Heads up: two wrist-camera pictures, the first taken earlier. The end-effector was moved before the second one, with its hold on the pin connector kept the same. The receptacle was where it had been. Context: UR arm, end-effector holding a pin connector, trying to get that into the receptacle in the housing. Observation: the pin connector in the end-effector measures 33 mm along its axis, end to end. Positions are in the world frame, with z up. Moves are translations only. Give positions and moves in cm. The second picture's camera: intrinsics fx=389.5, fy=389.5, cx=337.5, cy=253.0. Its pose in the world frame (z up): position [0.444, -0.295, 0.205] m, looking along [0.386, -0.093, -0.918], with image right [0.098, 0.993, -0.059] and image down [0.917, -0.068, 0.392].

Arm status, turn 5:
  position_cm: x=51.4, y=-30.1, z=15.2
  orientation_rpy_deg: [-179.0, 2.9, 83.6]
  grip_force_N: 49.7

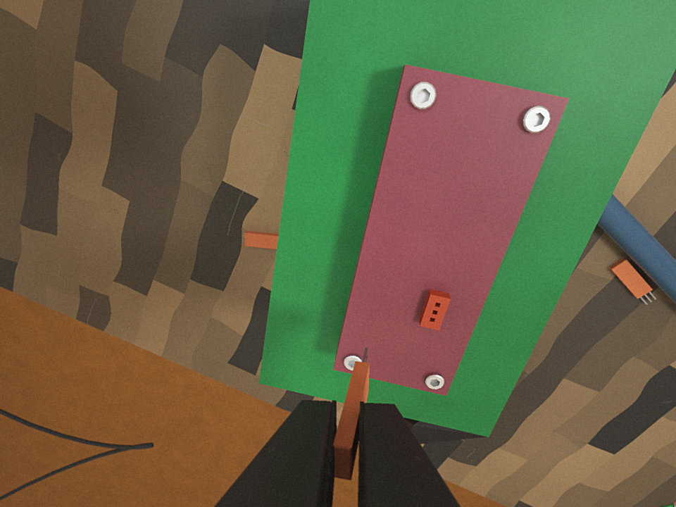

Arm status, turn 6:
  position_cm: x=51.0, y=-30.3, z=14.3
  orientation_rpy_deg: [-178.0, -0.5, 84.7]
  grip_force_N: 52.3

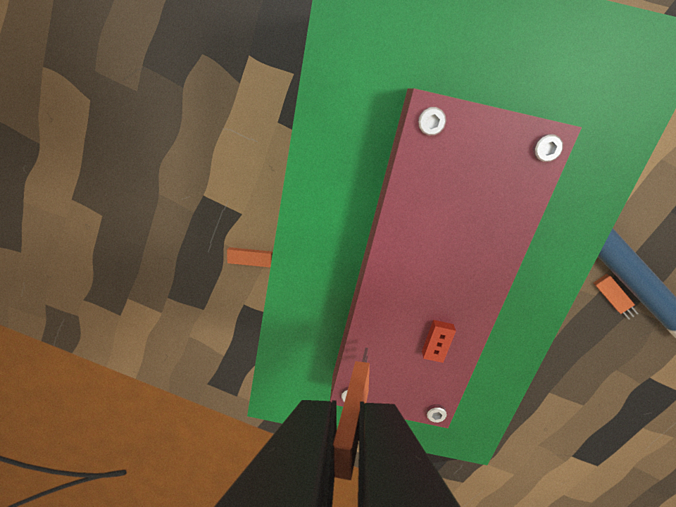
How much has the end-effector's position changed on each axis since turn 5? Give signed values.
x=-0.4, y=-0.2, z=-0.9
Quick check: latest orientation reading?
[-178.0, -0.5, 84.7]
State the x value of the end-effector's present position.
51.0 cm
